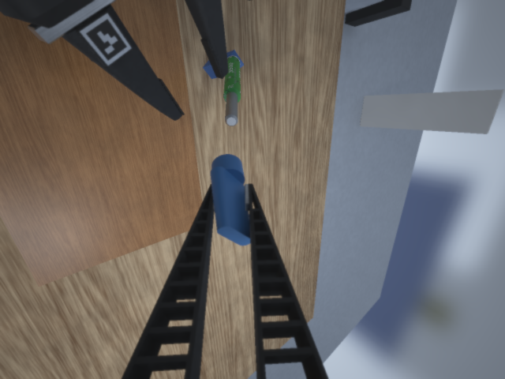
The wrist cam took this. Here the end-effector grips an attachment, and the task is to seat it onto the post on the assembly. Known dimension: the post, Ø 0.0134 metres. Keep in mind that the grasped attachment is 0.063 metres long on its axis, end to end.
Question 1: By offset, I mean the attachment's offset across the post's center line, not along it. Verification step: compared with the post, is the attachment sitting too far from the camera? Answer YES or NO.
NO
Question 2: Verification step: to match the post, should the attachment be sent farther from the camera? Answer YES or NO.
YES
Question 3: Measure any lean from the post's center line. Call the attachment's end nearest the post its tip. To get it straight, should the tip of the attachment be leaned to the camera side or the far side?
Lean it 3° to the camera side.
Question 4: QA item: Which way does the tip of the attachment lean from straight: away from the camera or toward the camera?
The tip leans 3° away from the camera.
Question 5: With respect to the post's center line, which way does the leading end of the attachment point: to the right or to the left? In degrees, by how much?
left, 6°
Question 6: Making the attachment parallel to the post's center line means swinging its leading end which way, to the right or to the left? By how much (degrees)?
right, 6°
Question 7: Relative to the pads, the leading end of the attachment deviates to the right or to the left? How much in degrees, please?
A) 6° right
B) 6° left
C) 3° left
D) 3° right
B
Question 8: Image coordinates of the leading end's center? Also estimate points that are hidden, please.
(226, 166)
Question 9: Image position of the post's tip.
(231, 121)
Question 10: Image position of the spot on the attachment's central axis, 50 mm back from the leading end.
(233, 218)
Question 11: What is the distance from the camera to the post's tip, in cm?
22.7 cm
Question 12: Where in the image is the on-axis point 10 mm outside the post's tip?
(231, 127)
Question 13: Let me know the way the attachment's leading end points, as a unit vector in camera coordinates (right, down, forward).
[-0.16, -0.73, 0.67]
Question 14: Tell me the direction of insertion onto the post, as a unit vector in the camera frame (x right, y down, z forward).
[-0.05, -0.76, 0.65]
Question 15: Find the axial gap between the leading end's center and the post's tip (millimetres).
70 mm
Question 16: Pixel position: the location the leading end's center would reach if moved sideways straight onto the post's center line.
(229, 170)
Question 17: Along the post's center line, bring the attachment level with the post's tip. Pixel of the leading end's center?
(229, 117)
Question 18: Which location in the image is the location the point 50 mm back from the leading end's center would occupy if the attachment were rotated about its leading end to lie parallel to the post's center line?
(224, 220)
